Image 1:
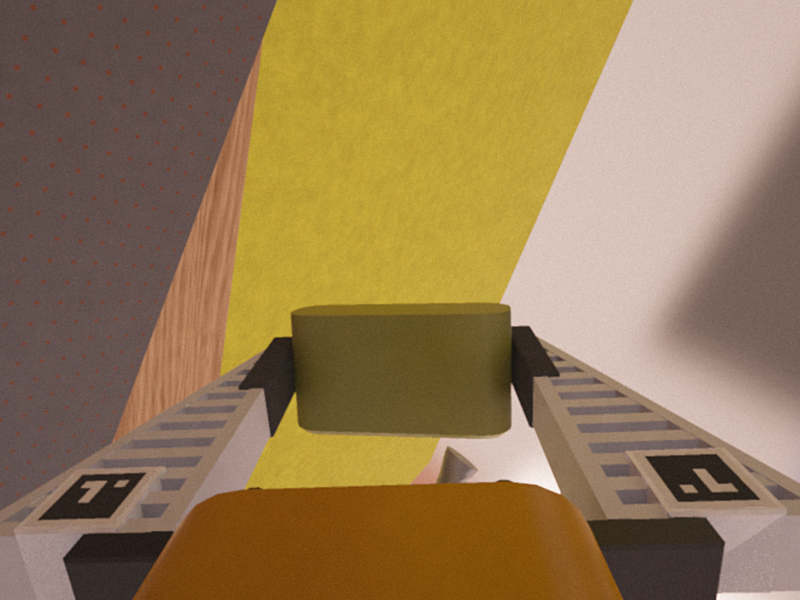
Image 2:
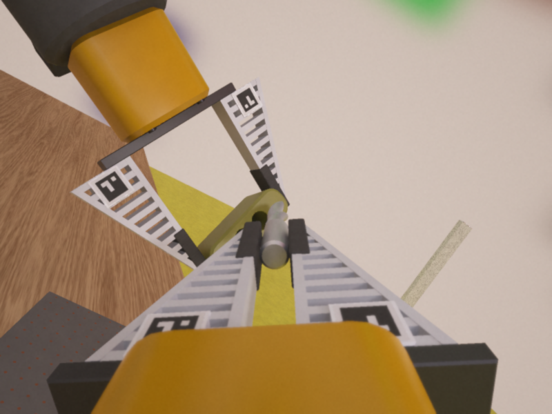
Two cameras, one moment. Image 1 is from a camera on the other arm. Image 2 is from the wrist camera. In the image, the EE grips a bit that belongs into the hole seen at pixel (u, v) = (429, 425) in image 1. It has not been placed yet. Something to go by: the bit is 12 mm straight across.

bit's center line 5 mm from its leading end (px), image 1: (453, 471)
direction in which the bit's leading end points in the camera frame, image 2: [0.03, -0.21, 0.98]
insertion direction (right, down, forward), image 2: [-0.45, 0.09, 0.89]
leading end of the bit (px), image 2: (278, 209)
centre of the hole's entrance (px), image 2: (260, 220)
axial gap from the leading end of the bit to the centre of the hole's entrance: 10 mm
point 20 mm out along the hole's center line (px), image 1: (431, 487)
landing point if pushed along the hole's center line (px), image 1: (461, 424)
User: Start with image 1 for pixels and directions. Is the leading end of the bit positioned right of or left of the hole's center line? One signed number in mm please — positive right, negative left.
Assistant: 9
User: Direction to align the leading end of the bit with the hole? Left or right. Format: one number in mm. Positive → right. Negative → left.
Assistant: -9
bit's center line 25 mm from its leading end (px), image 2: (277, 219)
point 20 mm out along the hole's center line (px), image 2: (275, 218)
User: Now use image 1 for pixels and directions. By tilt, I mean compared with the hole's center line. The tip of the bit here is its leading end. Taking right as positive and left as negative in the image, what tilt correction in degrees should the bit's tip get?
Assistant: -33°
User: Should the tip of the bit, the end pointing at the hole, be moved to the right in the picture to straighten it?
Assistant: No
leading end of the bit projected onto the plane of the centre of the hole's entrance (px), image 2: (270, 211)
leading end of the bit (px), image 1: (462, 458)
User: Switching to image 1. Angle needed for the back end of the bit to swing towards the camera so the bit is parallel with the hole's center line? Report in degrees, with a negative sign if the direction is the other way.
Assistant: -5
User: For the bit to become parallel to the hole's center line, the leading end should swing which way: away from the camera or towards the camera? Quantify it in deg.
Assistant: 5 degrees towards
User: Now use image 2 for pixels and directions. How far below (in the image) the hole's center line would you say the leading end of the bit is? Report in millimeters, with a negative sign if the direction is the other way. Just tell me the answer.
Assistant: -5
